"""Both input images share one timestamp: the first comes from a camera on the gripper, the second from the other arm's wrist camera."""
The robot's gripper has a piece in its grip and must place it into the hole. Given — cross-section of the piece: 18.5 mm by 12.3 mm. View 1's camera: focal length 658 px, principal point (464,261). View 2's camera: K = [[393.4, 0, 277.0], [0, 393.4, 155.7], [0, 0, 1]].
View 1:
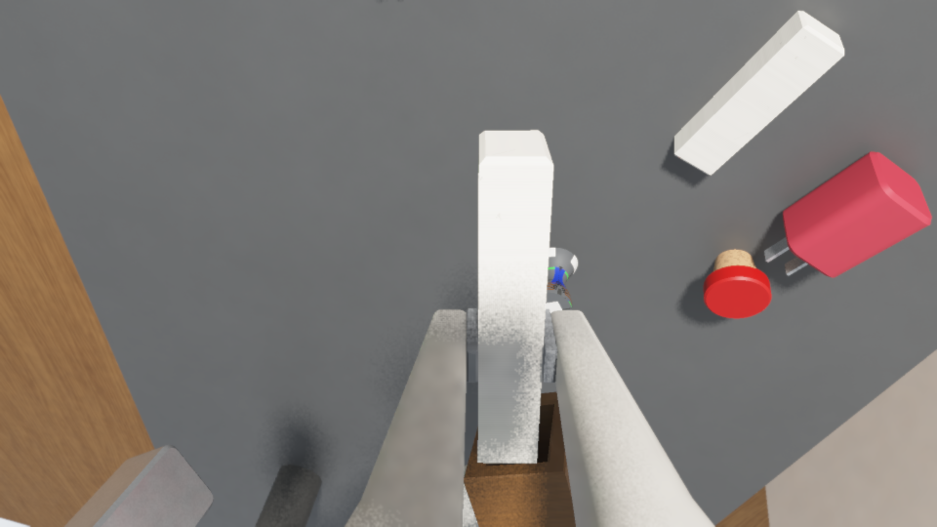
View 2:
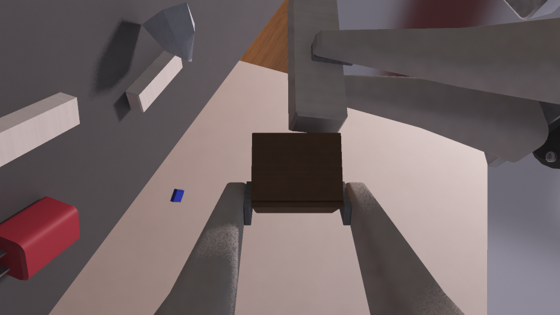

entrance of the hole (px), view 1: (520,431)
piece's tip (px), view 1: (505,436)
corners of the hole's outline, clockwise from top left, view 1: (498,406), (553,401), (546,459), (484,464)
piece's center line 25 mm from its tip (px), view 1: (508,342)
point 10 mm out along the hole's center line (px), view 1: (510,397)
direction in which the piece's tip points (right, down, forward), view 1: [0.01, 0.90, 0.45]
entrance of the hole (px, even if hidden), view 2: (295,141)
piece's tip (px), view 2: (317,126)
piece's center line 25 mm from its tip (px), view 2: (314,71)
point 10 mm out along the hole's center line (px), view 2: (294,114)
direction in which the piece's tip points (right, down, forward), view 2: [-0.01, 0.88, -0.47]
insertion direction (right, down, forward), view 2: [0.00, 0.97, -0.22]
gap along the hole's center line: 5.3 mm
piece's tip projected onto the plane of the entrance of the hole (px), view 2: (317,140)
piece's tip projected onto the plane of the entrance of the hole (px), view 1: (511,455)

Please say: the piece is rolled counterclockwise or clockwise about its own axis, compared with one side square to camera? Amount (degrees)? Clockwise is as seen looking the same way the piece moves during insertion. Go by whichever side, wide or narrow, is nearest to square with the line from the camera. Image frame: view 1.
3° counterclockwise

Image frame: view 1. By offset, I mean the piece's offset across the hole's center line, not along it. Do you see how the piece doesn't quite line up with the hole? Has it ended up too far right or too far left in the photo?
It's ended up too far left.

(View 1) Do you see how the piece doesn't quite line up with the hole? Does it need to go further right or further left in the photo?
It needs to go further right.

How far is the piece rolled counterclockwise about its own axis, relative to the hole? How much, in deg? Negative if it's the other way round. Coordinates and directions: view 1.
10

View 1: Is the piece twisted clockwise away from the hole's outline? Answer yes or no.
No

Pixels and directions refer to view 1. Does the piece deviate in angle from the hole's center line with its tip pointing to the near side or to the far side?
far side

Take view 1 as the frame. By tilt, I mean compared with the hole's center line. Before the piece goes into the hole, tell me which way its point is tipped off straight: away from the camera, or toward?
Away

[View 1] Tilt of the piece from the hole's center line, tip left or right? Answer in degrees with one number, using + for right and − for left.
-14

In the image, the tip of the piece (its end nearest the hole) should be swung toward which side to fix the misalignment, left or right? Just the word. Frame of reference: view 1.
right

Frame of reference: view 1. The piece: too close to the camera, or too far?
Too close

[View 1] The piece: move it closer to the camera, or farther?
Farther

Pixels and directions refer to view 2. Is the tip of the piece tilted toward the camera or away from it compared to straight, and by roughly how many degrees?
Toward the camera, 15°

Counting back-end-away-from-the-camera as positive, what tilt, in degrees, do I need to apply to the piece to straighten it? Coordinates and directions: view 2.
-15 degrees
